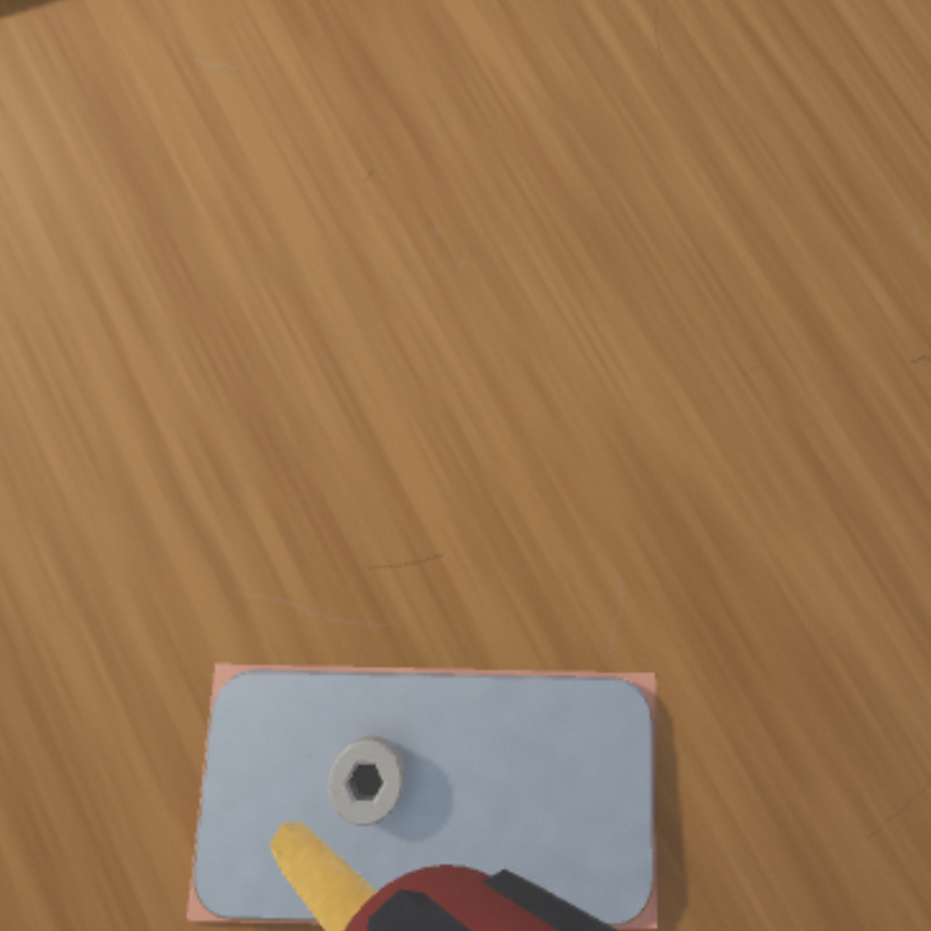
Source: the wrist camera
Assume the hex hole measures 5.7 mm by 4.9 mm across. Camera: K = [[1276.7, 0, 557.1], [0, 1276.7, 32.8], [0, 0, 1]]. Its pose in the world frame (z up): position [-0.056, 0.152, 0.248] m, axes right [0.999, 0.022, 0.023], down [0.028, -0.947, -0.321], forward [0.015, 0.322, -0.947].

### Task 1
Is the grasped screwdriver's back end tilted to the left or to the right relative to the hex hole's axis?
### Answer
right
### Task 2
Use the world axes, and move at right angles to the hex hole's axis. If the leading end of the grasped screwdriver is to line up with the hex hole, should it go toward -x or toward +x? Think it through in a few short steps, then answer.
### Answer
Move to the right ≈ 2.3 mm, along [1.00, 0.02, 0.00]
Move toward the bottom of the picture ≈ 1.6 mm, along [0.02, -1.00, 0.07]
x: 2.3 × 1.0 + 1.6 × 0.02 = 2.3 mm
Answer: +x
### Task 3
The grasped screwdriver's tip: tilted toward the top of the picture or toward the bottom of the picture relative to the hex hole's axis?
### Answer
down
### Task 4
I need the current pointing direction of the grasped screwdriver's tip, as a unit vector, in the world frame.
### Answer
[-0.27, -0.12, -0.95]
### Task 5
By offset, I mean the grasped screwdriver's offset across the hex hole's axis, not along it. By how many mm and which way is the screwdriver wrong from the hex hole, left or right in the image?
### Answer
2.3 mm left
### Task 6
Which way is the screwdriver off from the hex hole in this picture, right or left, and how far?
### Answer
Left, 2.3 mm
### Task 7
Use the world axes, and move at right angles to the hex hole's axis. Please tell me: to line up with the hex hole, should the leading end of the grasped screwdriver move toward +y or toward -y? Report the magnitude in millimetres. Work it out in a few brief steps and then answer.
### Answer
Move to the right ≈ 2.3 mm, along [1.00, 0.02, 0.00]
Move toward the bottom of the picture ≈ 1.6 mm, along [0.02, -1.00, 0.07]
y: 2.3 × 0.02 + 1.6 × -1.0 = -1.6 mm
Answer: -y, 1.6 mm
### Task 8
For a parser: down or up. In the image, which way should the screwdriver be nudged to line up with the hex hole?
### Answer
down
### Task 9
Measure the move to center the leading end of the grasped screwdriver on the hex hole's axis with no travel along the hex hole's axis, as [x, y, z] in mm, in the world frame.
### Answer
[2.4, -1.5, 0.1]
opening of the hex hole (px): [365, 783]
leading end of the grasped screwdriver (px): [290, 843]
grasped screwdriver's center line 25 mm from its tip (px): [319, 876]
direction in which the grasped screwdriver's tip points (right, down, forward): [-0.30, 0.41, 0.86]
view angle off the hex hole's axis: 10°
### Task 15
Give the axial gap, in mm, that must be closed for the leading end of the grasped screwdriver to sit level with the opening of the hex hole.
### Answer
Hard to tell from nearly end-on: roughly 42 to 67 mm. A side view would settle it.
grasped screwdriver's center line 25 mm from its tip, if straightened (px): [248, 892]
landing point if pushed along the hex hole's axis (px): [351, 771]
